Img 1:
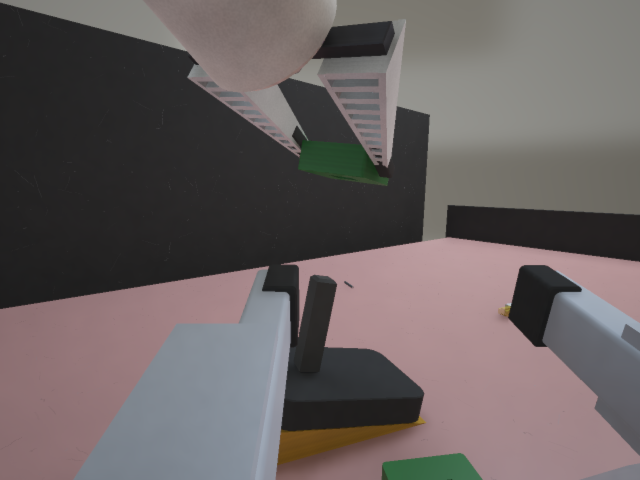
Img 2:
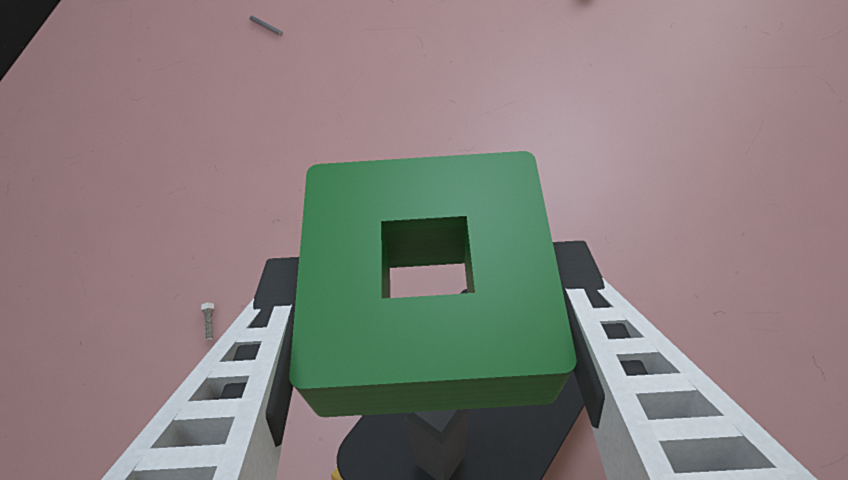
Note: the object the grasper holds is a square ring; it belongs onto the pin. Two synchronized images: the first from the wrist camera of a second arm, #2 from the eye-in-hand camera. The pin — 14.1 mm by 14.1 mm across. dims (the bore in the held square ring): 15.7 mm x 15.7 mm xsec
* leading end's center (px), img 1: (344, 177)
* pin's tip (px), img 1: (324, 277)
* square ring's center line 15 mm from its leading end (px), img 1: (348, 154)
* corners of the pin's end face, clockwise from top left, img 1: (314, 274), (328, 276), (333, 280), (319, 278)
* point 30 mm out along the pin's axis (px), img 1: (333, 232)
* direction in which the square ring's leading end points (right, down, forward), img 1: [-0.16, 0.98, 0.13]
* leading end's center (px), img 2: (429, 299)
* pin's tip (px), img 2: (437, 408)
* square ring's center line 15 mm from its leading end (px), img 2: (426, 263)
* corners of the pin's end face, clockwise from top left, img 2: (433, 385), (460, 404), (441, 432), (413, 412)
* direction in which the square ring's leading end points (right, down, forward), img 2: [0.04, 0.53, 0.85]
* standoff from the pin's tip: 66 mm
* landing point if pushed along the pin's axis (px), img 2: (435, 405)
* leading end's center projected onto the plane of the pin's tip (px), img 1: (324, 277)
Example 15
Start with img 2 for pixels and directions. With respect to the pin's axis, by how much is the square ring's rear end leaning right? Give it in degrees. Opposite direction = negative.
0
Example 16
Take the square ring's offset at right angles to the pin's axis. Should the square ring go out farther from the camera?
No
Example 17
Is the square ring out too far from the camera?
Yes
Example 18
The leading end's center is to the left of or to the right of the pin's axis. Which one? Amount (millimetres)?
0 mm
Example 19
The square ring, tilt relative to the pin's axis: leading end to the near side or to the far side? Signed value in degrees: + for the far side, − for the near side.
+3
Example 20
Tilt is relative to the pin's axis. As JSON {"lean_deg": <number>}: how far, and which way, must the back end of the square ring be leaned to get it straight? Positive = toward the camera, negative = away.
{"lean_deg": -3}
